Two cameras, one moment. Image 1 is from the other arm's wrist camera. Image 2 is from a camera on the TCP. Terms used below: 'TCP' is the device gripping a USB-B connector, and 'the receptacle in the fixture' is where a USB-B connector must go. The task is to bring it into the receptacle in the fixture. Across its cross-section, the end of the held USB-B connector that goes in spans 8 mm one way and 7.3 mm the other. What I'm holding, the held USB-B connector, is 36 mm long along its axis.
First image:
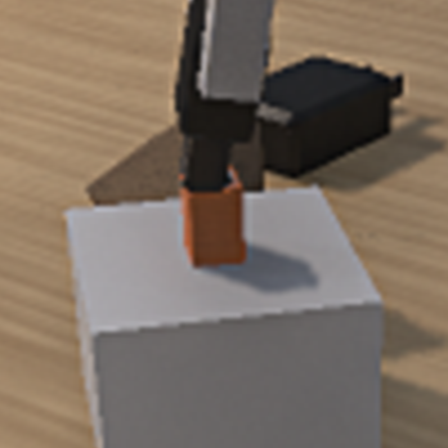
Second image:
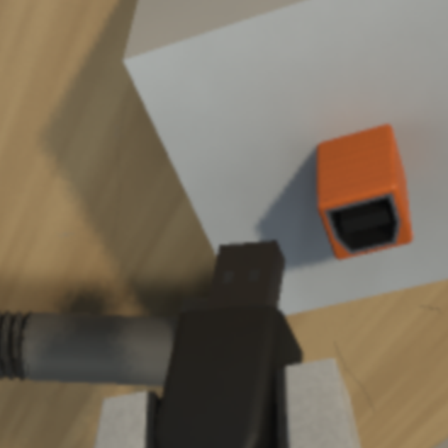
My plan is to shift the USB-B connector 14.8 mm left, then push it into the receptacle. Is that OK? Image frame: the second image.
No. That move goes the wrong way. Swing the USB-B connector's rear end 6.9 degrees right and 13.1 degrees to the near side, pivoting on its leading end. Twist it 2.8 degrees counterclockwise, as seen from its rear end. Move the USB-B connector 14.8 mm right. Then guide it straight in.
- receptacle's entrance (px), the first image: [211, 179]
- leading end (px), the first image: [201, 181]
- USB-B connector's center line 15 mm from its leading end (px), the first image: [215, 105]
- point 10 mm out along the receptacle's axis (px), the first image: [208, 128]
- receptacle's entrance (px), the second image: [365, 225]
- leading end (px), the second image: [255, 257]
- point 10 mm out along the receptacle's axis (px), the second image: [368, 273]
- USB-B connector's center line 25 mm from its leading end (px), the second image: [226, 421]
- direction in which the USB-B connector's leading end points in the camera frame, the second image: [0.17, -0.87, 0.46]
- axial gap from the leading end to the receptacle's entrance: 6.0 mm
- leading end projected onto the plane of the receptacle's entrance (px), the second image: [257, 230]
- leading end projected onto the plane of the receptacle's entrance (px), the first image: [202, 212]
